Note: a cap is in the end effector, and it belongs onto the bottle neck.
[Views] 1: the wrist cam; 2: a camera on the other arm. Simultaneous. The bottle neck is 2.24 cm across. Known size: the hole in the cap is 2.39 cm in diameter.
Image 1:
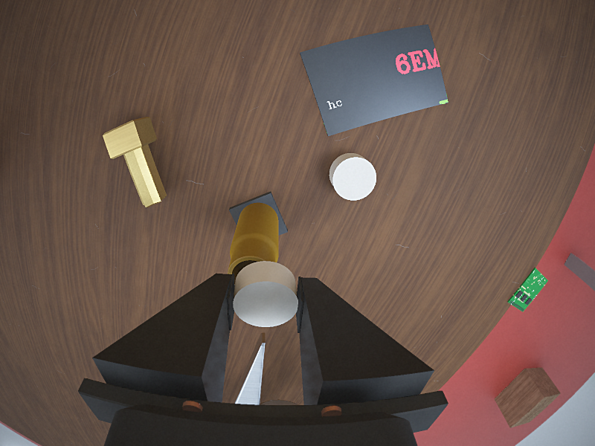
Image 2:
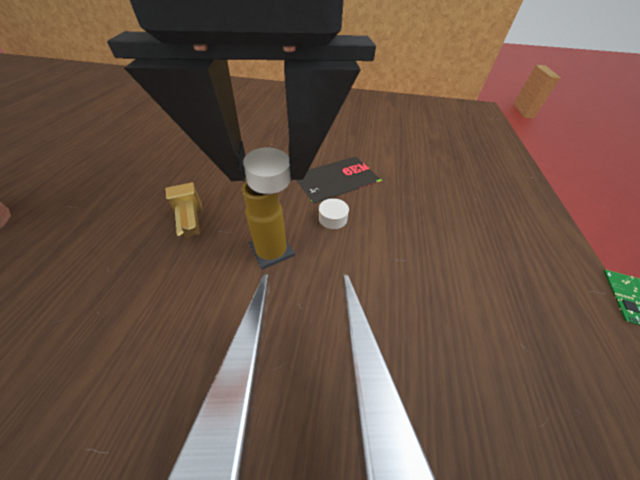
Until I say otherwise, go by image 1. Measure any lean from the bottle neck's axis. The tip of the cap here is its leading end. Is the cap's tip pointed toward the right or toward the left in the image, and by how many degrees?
Toward the left, 3°
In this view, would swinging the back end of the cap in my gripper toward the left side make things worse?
No
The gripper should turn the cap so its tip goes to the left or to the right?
So the tip goes to the right.
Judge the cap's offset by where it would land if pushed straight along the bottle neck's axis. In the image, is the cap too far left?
No
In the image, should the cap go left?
Yes
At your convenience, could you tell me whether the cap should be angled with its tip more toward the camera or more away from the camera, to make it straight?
Away
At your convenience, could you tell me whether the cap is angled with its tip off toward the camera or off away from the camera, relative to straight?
Toward
